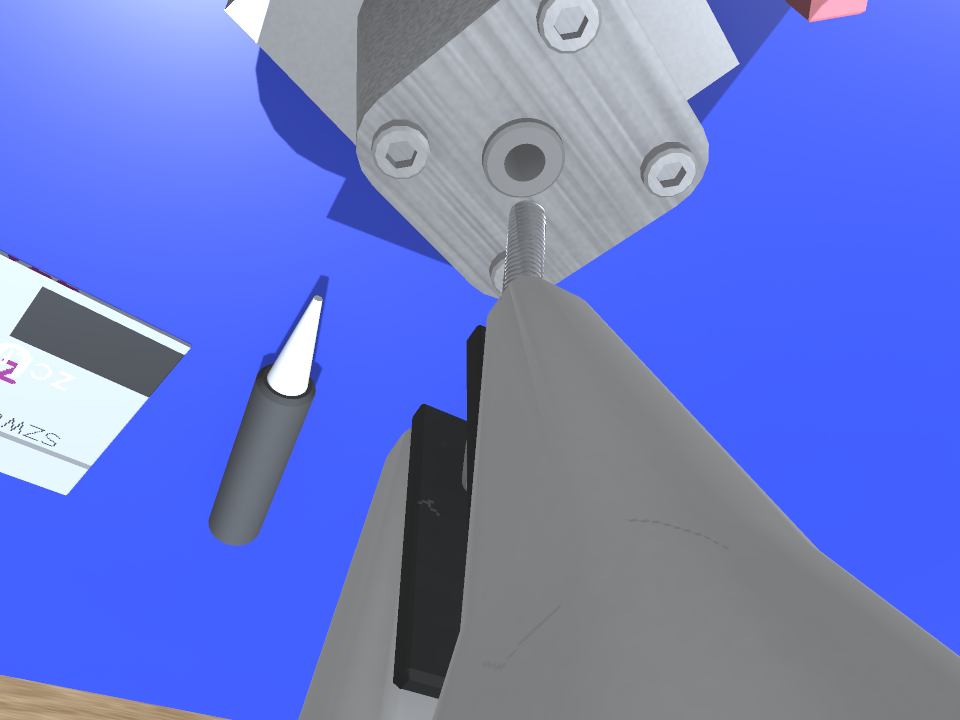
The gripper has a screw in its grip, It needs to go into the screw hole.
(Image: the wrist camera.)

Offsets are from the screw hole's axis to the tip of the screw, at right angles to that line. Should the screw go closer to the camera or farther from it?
Closer
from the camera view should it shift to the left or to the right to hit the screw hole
to the right
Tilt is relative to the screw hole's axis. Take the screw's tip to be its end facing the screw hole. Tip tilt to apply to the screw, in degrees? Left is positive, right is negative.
+13°
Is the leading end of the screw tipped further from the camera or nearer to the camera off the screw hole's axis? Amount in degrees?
nearer, 5°
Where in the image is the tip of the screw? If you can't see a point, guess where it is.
(527, 213)
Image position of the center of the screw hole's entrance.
(524, 162)
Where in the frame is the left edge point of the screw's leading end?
(509, 217)
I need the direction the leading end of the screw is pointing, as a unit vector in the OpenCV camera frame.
[0.08, -0.77, 0.63]
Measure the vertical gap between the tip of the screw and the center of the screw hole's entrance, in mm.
6.9 mm
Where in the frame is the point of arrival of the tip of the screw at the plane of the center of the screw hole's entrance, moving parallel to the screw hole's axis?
(518, 181)
